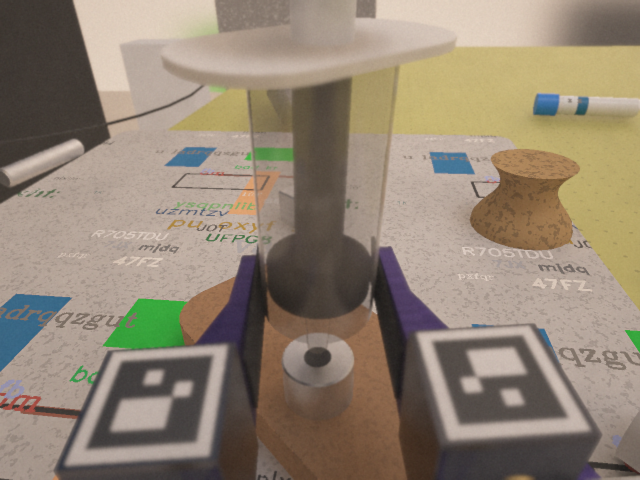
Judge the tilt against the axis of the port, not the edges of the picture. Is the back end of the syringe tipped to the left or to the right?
right
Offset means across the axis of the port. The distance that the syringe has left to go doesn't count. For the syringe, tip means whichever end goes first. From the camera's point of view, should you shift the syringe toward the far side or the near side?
The near side
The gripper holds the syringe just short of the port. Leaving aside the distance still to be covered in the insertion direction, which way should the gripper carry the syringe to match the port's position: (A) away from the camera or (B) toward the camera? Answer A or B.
B
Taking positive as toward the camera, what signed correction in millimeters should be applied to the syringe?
+1.9 mm
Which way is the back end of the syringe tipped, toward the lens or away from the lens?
Toward the lens
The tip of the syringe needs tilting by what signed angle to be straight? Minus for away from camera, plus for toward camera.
+4°
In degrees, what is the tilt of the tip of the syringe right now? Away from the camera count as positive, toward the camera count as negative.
+4°
